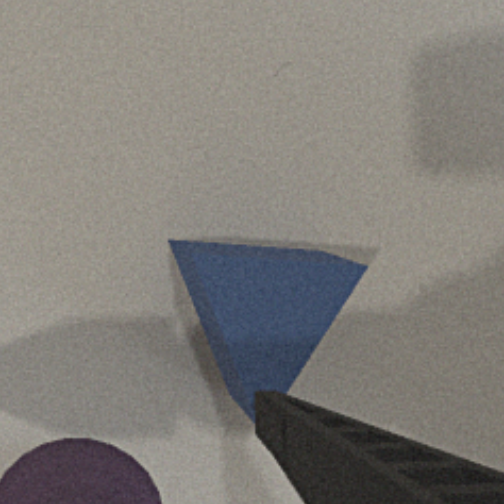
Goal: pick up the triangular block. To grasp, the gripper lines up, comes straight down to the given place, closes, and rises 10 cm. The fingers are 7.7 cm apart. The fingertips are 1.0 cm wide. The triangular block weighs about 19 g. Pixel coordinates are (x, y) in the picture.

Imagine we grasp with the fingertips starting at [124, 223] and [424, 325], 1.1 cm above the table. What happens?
It's held firmly, and lifts cleanly.
